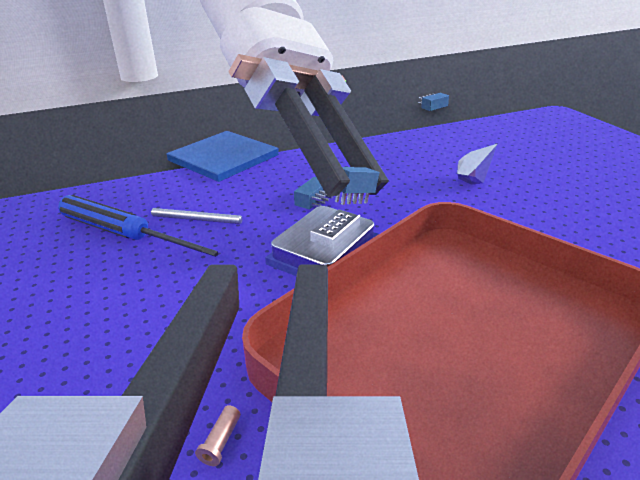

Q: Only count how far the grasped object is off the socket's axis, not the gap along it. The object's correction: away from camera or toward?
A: Toward the camera.
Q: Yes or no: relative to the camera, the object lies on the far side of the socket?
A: Yes
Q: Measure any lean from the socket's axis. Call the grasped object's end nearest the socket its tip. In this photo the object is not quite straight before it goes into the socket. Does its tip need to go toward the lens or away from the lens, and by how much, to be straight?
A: Away from the lens, 16°
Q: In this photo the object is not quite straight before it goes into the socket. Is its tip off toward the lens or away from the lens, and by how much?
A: Toward the lens, 16°
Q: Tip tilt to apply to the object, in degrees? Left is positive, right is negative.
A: -11°
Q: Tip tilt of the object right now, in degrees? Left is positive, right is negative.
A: +11°
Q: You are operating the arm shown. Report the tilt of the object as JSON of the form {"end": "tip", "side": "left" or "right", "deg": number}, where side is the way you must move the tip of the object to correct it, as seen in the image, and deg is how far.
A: {"end": "tip", "side": "right", "deg": 11}
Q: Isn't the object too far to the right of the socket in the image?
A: Yes
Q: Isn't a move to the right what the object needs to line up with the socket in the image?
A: No
